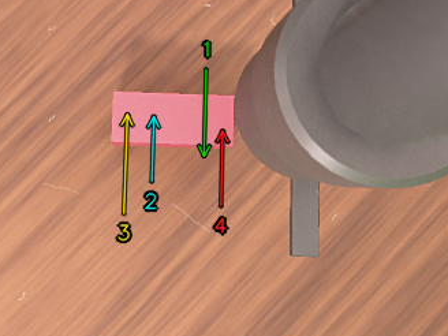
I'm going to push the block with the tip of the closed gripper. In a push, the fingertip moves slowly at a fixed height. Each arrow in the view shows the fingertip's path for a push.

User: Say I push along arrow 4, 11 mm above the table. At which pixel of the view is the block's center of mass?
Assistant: (170, 121)

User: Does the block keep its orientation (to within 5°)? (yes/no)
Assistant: no
